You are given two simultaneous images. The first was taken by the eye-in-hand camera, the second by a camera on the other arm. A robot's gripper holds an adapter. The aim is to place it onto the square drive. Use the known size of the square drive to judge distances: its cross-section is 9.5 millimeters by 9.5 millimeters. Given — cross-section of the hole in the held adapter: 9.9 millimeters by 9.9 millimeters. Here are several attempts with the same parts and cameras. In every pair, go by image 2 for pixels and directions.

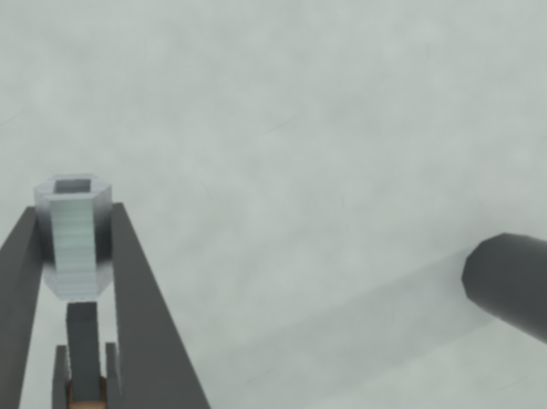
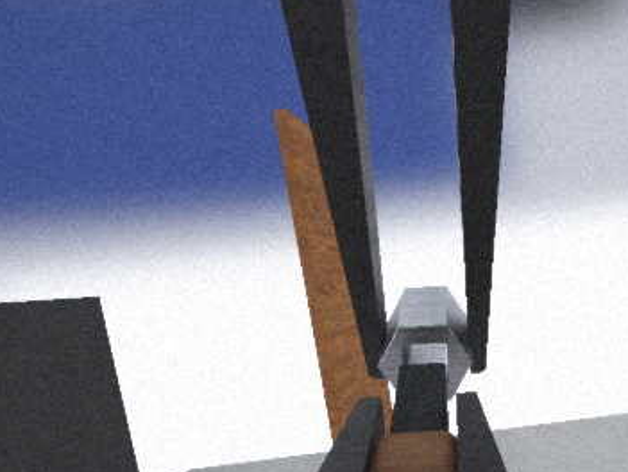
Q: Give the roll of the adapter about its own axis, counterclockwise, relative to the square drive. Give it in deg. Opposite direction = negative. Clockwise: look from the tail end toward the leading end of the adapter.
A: 0

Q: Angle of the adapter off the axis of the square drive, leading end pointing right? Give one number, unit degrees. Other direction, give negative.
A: 0

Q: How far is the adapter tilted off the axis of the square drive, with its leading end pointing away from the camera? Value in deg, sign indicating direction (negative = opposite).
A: 0
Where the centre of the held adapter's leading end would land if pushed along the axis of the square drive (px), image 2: (424, 384)
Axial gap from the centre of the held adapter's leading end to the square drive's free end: 0.011 m

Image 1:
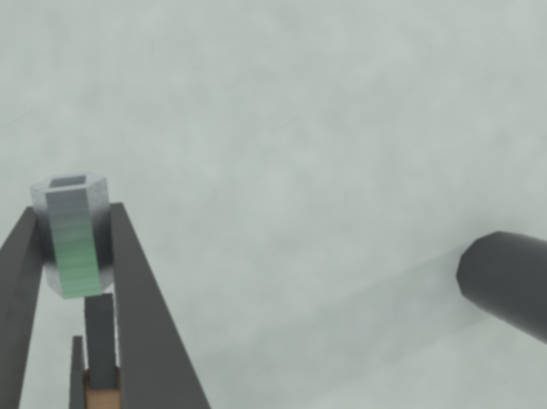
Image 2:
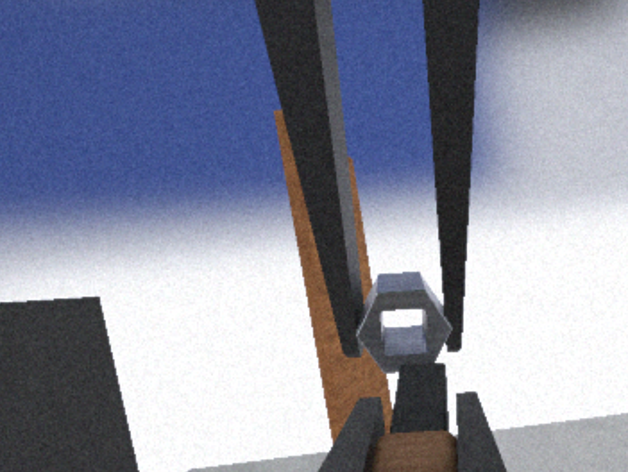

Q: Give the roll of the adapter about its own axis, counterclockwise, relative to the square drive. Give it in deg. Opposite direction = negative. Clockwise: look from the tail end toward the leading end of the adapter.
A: 0

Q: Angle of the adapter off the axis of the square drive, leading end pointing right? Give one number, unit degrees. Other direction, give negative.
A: 3

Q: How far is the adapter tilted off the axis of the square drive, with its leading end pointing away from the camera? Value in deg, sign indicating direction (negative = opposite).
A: -8
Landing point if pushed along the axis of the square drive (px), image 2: (401, 353)
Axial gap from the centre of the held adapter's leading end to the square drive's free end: 0.013 m

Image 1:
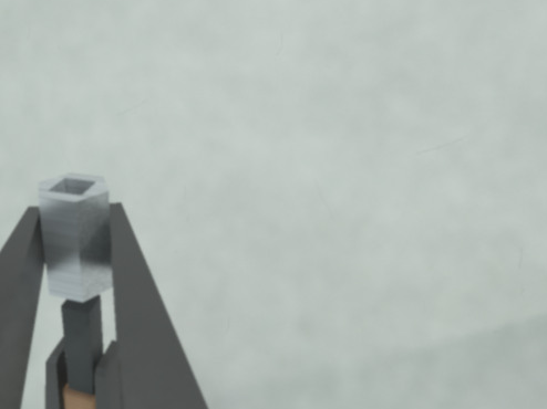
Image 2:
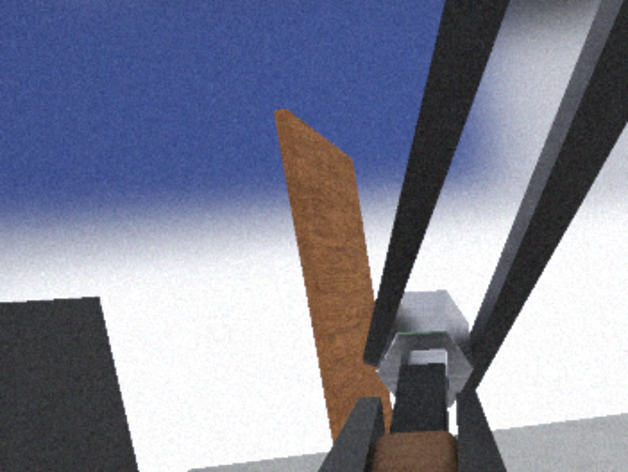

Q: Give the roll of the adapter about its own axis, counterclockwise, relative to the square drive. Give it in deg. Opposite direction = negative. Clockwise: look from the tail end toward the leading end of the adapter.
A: 0

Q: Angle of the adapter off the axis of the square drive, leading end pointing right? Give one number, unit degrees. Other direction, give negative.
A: 0

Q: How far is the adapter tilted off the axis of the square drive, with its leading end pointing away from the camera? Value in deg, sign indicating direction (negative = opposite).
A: 0
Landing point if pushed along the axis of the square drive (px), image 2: (424, 384)
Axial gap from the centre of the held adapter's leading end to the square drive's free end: 0.007 m

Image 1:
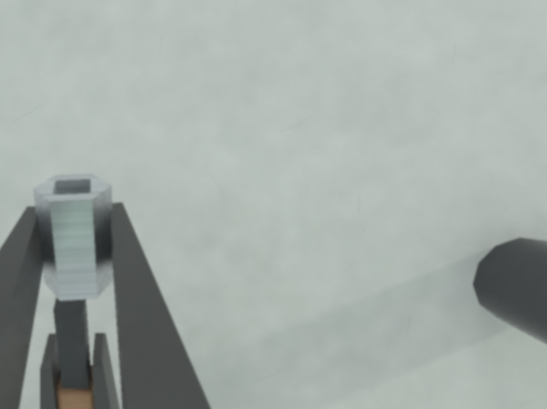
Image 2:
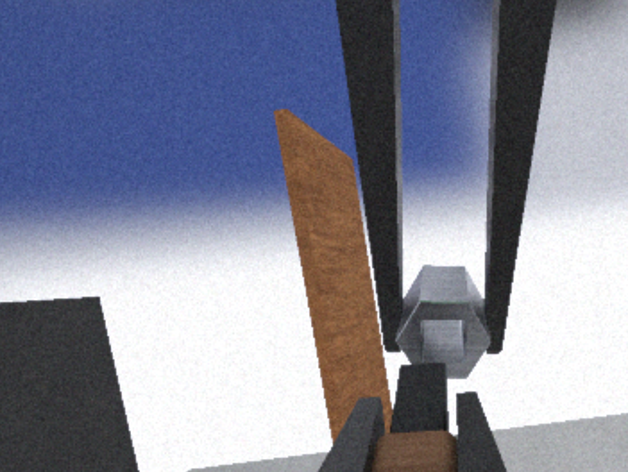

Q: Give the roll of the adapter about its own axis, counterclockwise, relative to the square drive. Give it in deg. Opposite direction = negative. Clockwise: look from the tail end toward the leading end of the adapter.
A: 4

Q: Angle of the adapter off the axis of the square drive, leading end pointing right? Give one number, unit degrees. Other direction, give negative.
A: 0

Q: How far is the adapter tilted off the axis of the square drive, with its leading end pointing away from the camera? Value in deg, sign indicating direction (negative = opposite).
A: 0
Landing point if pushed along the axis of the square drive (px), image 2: (443, 360)
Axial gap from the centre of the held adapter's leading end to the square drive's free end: 0.011 m

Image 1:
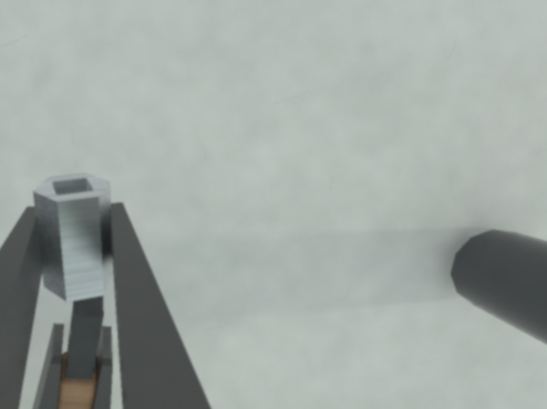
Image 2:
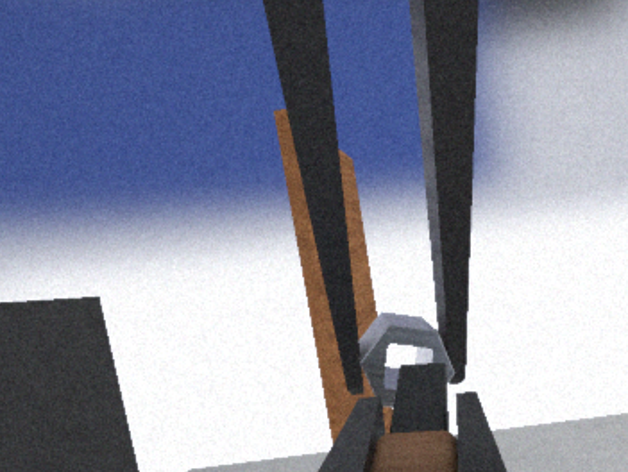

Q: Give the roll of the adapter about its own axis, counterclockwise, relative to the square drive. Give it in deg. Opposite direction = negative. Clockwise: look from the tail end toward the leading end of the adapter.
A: 12

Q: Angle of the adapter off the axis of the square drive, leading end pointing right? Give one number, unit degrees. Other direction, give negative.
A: 7

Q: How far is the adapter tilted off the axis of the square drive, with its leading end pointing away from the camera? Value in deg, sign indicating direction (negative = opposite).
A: -13
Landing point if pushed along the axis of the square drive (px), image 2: (406, 386)
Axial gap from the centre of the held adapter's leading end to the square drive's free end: 0.010 m

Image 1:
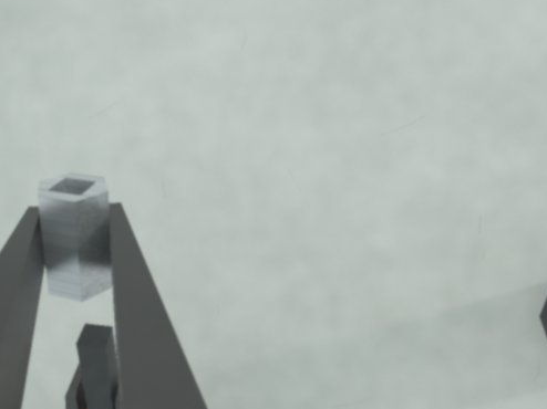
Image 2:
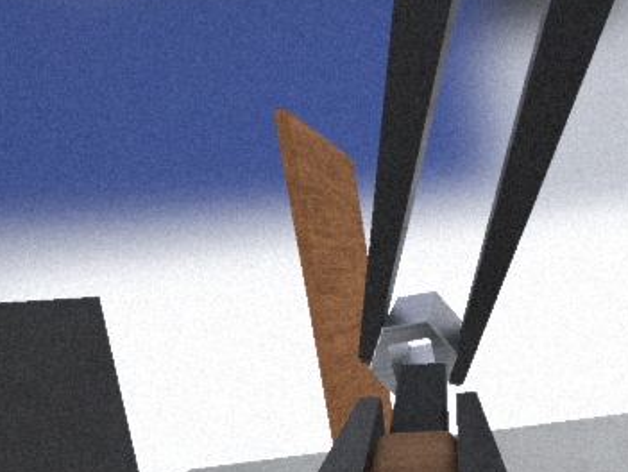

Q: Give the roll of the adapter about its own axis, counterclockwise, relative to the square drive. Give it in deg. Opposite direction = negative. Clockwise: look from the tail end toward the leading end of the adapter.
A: -8

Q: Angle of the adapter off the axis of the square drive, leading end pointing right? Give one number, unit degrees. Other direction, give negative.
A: -3

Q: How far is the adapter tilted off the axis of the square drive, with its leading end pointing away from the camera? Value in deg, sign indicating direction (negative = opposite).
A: -3
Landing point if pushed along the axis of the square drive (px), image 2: (409, 395)
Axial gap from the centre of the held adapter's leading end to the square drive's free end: 0.019 m
